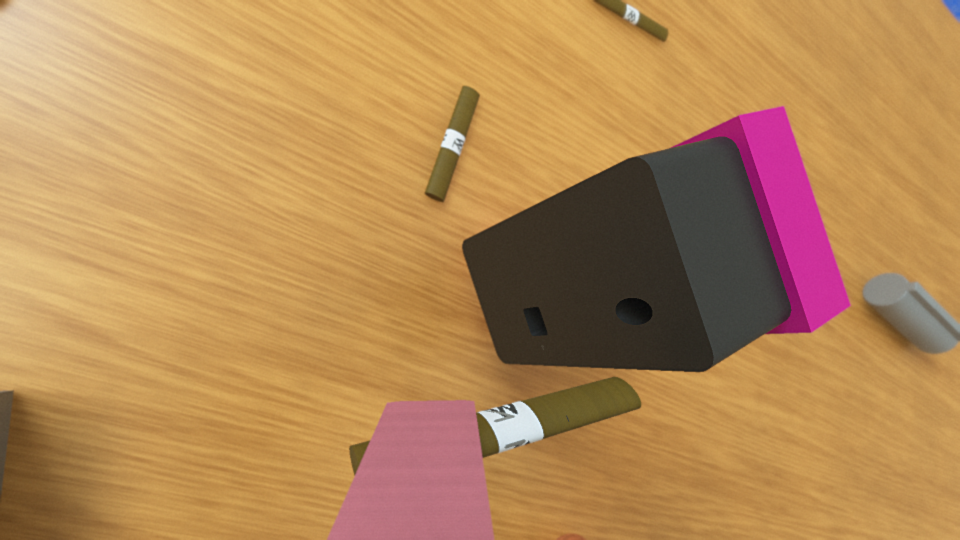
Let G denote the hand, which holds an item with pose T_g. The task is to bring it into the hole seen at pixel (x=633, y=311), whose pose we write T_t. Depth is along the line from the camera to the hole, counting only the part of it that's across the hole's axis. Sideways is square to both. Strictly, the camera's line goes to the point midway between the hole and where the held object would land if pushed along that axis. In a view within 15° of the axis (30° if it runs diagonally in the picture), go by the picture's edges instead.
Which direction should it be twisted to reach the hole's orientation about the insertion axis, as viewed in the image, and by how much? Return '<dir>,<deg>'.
counterclockwise,33
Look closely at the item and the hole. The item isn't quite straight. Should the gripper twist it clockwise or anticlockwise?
anticlockwise
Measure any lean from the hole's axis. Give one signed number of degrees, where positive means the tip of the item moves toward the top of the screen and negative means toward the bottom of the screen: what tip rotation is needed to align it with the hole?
10
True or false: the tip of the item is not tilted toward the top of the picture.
True
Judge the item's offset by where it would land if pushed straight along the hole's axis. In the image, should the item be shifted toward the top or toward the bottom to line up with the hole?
Toward the top
